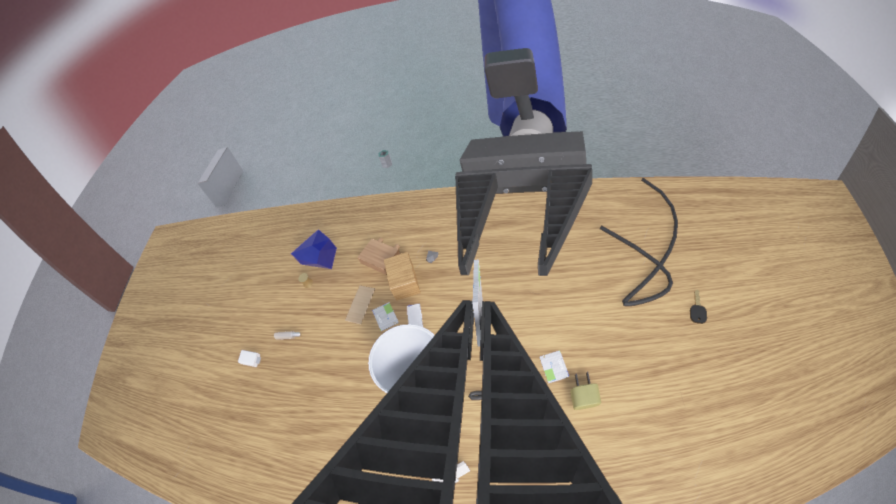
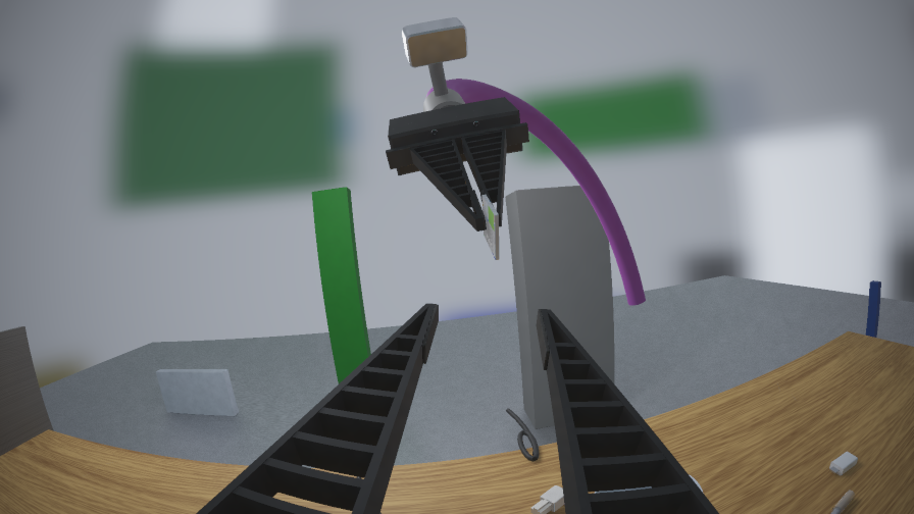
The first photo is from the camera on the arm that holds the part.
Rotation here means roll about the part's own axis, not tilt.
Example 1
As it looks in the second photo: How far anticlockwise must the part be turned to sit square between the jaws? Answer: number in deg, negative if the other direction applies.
+7
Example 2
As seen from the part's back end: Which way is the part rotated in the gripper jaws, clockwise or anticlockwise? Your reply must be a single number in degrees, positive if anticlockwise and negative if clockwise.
+7
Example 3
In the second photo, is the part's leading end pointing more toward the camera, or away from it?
toward
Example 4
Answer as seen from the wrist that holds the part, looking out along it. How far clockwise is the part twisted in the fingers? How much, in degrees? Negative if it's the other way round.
-7
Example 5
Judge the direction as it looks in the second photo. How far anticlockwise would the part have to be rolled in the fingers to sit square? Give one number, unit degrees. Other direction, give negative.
+7
